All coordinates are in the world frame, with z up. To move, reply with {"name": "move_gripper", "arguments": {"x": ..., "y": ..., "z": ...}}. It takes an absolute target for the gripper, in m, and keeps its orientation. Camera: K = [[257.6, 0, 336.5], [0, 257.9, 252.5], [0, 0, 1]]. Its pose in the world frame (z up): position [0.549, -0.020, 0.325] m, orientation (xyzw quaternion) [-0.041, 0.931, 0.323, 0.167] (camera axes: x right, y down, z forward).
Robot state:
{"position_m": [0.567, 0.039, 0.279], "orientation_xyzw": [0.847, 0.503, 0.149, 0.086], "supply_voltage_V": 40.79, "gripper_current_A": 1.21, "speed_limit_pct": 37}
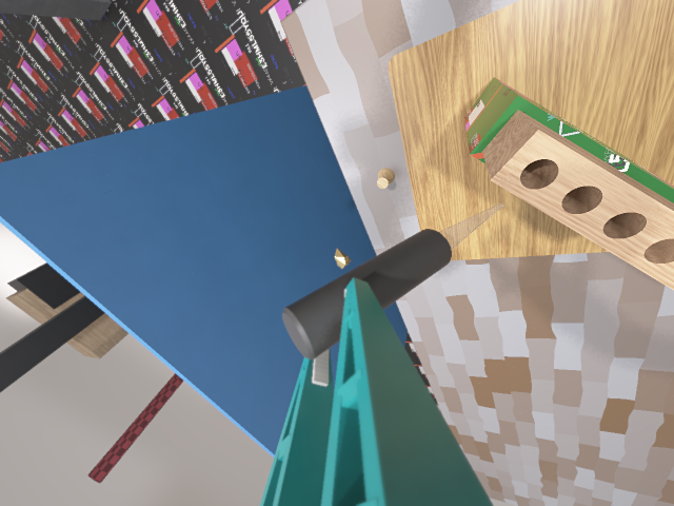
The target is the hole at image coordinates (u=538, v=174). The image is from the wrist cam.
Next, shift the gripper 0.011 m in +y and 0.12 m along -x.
{"name": "move_gripper", "arguments": {"x": 0.447, "y": 0.050, "z": 0.279}}
